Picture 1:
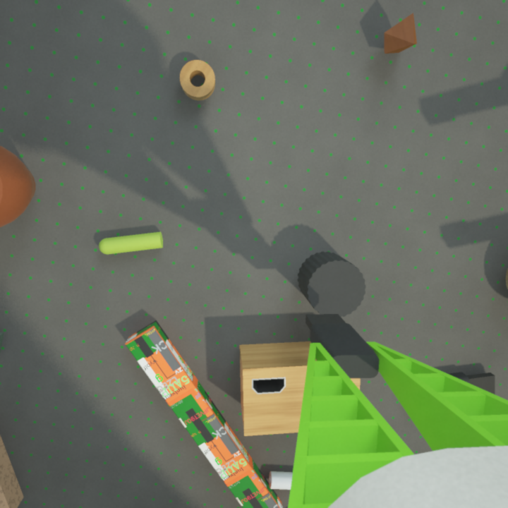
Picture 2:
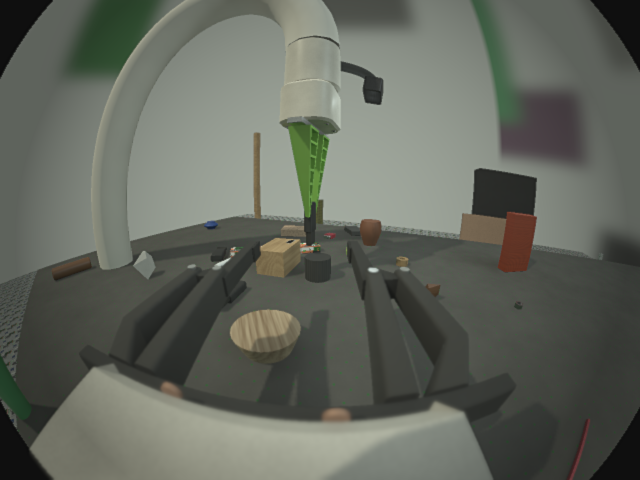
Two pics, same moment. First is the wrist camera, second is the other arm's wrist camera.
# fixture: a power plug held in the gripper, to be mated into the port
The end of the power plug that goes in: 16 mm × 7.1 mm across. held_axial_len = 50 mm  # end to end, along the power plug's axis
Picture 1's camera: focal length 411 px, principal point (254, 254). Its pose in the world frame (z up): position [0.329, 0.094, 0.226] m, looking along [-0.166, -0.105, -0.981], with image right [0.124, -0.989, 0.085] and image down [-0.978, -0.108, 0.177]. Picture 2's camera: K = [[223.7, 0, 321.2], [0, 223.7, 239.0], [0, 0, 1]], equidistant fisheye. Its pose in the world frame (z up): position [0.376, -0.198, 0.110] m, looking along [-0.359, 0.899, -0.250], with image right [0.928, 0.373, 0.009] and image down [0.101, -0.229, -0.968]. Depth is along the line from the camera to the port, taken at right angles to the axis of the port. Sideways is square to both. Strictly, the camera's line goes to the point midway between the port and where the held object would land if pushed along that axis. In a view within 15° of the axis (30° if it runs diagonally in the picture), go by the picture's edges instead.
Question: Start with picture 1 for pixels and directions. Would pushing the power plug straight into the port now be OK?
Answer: No. Move the power plug 37.3 mm left and 23.6 mm to the far side. Then slide it straight in.
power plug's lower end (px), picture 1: (321, 320)
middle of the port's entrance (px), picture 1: (268, 385)
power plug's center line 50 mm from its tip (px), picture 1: (354, 366)
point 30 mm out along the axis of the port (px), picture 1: (276, 419)
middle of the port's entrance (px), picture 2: (290, 241)
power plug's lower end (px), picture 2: (310, 244)
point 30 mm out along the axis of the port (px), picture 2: (289, 219)
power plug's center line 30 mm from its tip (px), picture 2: (310, 219)
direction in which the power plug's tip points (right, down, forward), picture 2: [-0.01, 0.97, 0.25]
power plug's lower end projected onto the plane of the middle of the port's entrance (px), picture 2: (310, 249)
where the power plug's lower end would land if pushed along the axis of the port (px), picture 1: (318, 316)
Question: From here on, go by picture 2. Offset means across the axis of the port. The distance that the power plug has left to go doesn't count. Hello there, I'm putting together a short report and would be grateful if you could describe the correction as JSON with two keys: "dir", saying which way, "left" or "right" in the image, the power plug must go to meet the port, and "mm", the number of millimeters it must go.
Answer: {"dir": "left", "mm": 25.3}
